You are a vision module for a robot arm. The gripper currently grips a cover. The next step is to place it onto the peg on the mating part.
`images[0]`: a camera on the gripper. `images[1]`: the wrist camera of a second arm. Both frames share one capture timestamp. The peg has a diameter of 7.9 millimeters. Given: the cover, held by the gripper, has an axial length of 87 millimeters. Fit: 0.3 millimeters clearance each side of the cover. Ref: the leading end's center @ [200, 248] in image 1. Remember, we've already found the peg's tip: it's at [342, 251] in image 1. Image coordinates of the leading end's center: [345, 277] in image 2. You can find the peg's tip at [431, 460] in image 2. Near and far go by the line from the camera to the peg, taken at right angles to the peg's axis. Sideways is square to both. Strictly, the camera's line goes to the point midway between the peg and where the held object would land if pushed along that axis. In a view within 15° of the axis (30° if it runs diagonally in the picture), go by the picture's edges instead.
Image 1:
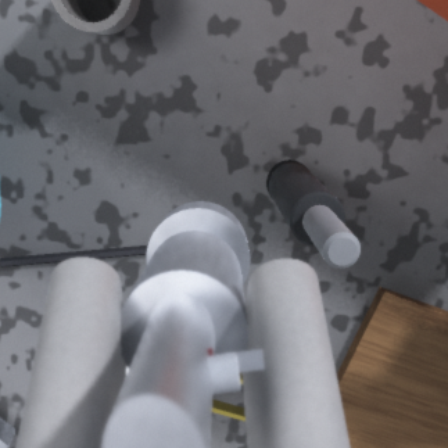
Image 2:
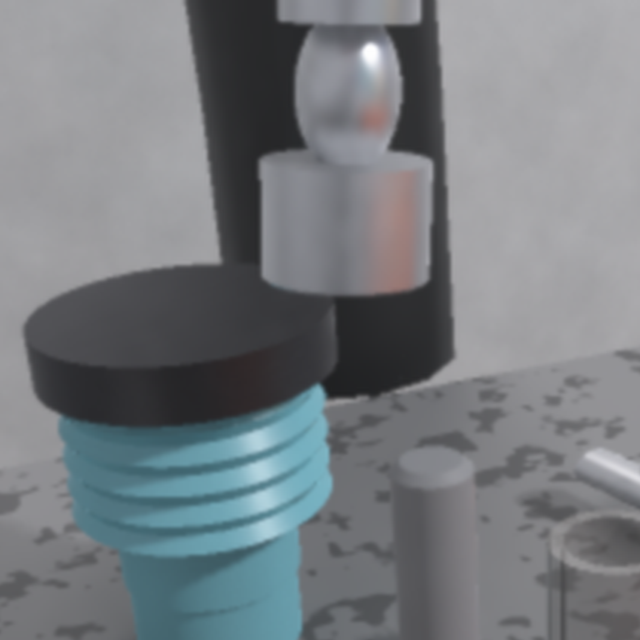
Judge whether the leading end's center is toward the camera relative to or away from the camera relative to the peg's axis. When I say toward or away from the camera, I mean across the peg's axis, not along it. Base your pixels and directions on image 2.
Away
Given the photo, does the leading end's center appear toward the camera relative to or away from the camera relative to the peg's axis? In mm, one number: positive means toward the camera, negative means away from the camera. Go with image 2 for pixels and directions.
-28.7
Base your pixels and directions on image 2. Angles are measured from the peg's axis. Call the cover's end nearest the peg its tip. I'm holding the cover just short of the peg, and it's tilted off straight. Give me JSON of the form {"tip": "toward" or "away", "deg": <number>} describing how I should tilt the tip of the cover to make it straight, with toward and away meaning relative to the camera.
{"tip": "away", "deg": 5.2}
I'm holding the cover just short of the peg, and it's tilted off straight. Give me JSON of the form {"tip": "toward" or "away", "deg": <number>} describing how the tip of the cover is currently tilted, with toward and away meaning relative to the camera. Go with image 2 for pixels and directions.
{"tip": "toward", "deg": 5.2}
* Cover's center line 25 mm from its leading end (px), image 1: [194, 275]
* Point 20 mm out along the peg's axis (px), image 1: [366, 282]
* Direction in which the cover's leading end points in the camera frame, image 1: [0.04, -0.25, 0.97]
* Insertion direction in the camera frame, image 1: [-0.02, -0.35, 0.94]
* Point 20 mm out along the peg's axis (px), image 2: [421, 250]
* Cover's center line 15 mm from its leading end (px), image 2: [347, 136]
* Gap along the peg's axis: 8.9 mm
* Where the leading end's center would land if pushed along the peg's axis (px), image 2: [350, 354]
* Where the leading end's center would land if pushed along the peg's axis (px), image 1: [199, 236]
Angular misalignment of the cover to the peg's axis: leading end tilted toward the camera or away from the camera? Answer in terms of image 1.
Away
